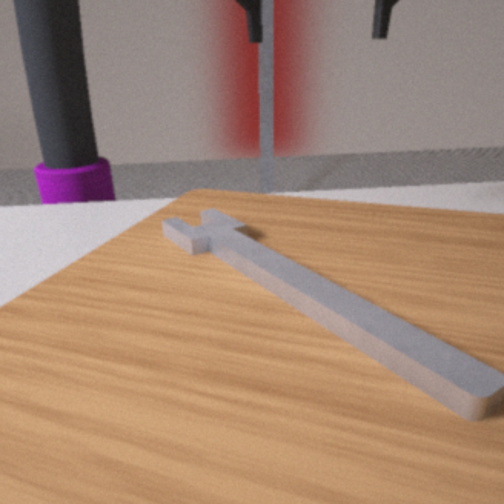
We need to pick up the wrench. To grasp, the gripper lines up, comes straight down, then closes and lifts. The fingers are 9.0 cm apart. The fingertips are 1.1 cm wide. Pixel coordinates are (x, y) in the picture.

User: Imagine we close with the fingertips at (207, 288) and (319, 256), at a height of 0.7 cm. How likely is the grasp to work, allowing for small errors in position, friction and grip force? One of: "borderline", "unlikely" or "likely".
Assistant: likely
